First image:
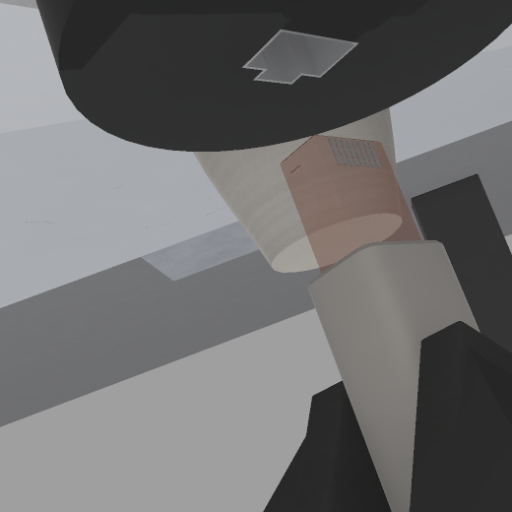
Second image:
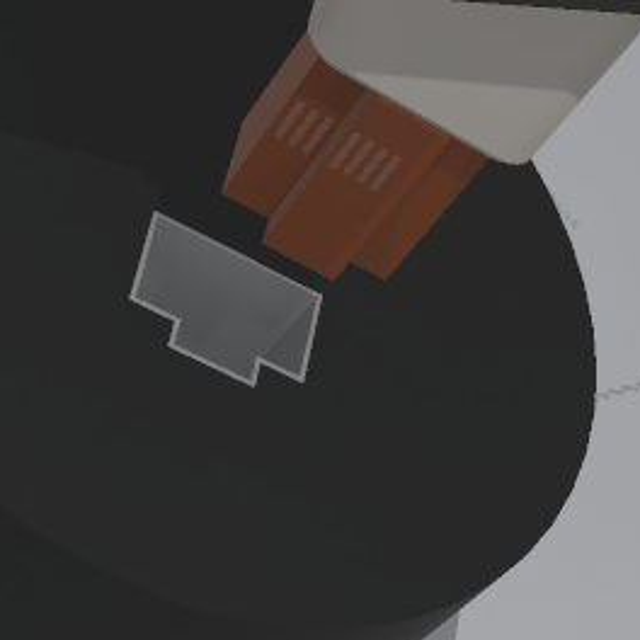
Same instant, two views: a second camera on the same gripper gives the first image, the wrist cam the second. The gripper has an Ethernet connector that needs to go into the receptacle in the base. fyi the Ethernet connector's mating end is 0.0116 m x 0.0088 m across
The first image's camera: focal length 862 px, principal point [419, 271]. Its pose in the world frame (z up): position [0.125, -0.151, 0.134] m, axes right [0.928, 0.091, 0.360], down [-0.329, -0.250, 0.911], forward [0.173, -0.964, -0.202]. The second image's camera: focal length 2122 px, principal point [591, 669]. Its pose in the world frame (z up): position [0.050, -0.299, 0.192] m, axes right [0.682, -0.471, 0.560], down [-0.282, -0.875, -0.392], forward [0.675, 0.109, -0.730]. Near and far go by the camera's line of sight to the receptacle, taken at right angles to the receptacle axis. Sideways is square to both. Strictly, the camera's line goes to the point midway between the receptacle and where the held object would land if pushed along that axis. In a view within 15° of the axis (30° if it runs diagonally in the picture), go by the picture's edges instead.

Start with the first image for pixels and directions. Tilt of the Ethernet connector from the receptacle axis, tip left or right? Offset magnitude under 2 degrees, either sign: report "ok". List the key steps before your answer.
Tip at [331, 151]
20 mm back along its center line: [390, 300]
If it were straight, that would be at [389, 302]
The difference has a component of 2.1 px right
At about 8.58 px/mm, that's 2.1 / 8.58 = 0.2 mm
Its rear end leans asin(0.2 / 20) = 1° that way, so its tip points left
Answer: ok

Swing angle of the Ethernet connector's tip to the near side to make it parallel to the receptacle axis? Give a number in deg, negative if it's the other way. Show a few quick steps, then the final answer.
Tip at [331, 151]
20 mm back along its center line: [390, 300]
If it were straight, that would be at [389, 302]
The difference has a component of 1.1 px to the near side
At about 1.57 px/mm, that's 1.1 / 1.57 = 0.7 mm
Its rear end leans asin(0.7 / 20) = 2° that way, so its tip points to the far side
Answer: 2

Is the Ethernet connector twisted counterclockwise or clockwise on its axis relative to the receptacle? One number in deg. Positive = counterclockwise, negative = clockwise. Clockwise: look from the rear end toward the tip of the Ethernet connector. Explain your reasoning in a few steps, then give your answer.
Across its tip, its midline runs from [308, 169] to [354, 132]
Matched to the receptacle, that would run from [309, 169] to [353, 132]
So it's rolled about 2° clockwise
Answer: -2

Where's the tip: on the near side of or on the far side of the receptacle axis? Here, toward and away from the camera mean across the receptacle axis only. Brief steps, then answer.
The first image: tip at [331, 151], receptacle at [301, 54]
The second image: tip at [312, 203], receptacle at [228, 297]
Let g be the gap along the axis, d the offset away from the first image's camera, and s the offset to the right in the first image
s ≈ -0.9 mm
In the first image it looks 11.8 mm out along the axis: 0.89 g + 0.46 d = 11.8
In the second image it looks 0.2 mm across the axis (right is positive): 0.93 d + 0.37 s = 0.2
Solving: g = 13.0 mm, d = 0.6 mm
Answer: far side
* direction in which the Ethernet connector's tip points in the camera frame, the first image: [-0.37, -0.90, 0.24]
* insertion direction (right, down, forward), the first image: [-0.36, -0.91, 0.20]
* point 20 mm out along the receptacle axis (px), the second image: [370, 127]
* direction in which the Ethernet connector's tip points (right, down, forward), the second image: [-0.55, 0.43, 0.72]
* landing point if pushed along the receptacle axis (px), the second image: [224, 308]
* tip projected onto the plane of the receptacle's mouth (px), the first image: [295, 59]
